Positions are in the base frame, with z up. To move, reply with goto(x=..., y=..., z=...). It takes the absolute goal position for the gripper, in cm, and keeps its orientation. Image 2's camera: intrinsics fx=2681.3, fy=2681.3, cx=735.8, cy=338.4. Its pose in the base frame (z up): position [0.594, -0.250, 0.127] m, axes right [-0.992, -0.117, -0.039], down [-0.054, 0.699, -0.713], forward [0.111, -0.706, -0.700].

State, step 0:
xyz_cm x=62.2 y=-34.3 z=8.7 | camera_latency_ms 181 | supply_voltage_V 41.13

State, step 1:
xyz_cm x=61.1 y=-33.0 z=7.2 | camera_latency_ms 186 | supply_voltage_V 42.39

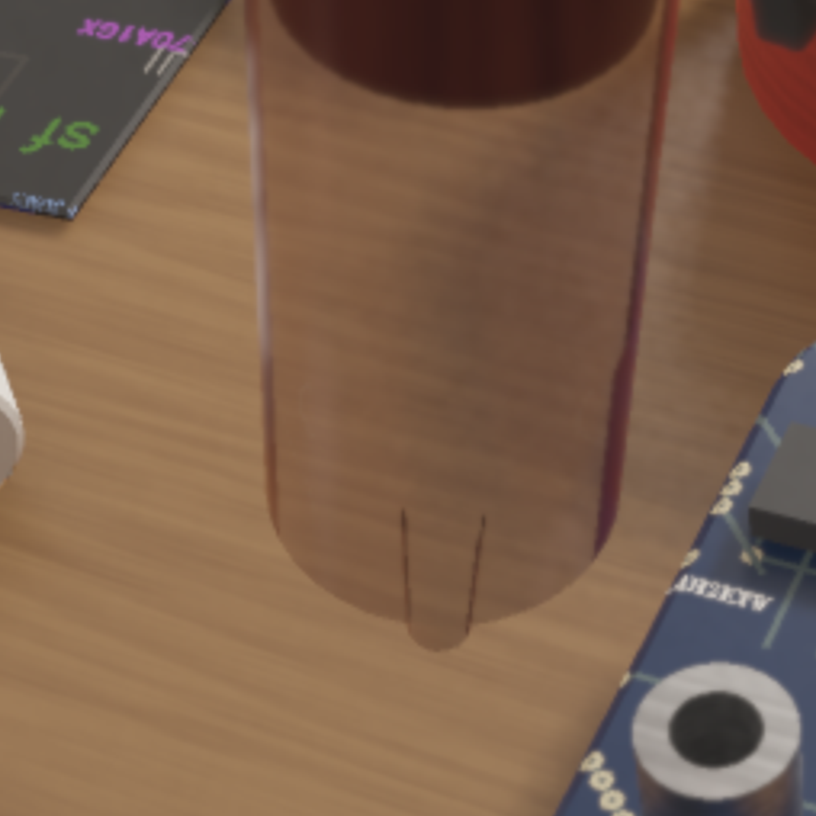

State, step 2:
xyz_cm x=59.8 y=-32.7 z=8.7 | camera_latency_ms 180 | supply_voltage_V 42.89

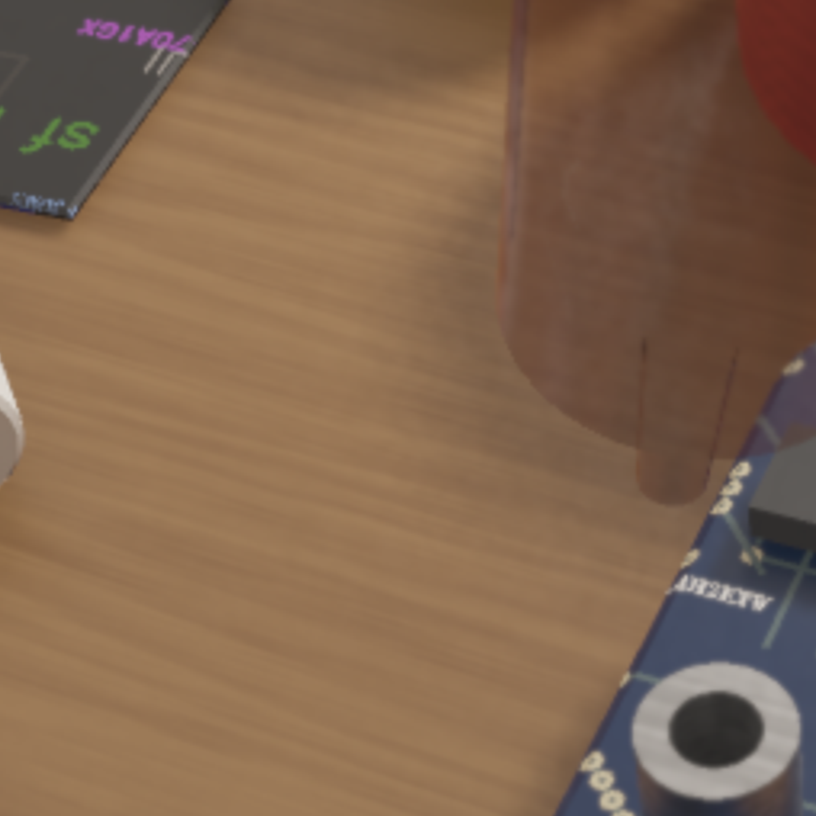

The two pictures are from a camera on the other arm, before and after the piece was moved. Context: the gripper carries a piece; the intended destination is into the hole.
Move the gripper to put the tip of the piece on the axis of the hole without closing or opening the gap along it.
goto(x=59.7, y=-32.6, z=8.7)
